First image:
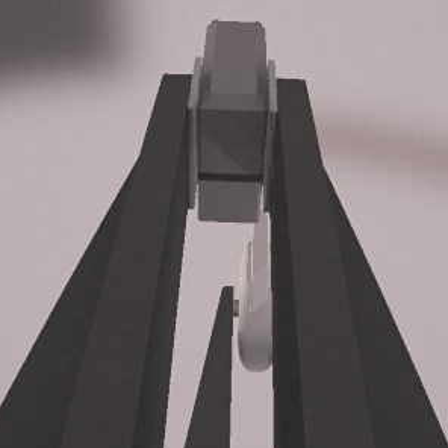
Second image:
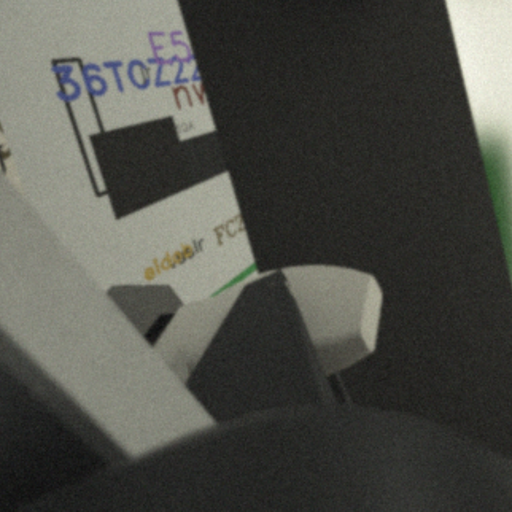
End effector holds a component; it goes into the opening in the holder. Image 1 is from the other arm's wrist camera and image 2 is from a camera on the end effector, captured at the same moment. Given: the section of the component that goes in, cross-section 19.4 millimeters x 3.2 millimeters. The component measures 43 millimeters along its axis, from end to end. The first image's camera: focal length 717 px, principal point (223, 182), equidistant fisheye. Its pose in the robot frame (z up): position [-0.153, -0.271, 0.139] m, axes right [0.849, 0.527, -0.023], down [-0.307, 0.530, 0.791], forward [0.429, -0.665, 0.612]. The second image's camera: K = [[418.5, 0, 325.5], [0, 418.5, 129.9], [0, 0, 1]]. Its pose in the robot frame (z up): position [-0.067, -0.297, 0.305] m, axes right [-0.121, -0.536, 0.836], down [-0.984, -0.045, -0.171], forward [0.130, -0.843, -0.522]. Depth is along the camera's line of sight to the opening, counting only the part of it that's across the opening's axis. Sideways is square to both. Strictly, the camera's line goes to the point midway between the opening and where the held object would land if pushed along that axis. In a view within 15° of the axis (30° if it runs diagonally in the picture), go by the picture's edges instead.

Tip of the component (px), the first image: (260, 237)
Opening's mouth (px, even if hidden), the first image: (230, 173)
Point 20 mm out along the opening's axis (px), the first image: (227, 253)
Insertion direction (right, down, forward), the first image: [0.03, -0.77, -0.64]
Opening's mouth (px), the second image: (143, 346)
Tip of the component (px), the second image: (168, 336)
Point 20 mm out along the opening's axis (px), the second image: (208, 353)
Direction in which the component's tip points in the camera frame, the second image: [-0.87, 0.29, 0.40]
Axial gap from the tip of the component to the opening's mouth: 14.3 mm
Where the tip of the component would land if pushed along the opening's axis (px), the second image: (123, 332)
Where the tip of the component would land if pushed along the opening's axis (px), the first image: (265, 179)

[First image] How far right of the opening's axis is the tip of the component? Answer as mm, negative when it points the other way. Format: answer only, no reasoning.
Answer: 6.2

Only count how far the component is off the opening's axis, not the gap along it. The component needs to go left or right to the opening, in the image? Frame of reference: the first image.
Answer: Left

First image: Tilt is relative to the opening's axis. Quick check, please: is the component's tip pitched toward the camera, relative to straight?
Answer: Yes

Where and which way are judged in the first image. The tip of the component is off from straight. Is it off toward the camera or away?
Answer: toward

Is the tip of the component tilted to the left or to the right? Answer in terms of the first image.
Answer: The tip is tilted to the left.

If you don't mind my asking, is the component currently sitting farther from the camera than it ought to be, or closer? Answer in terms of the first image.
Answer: closer
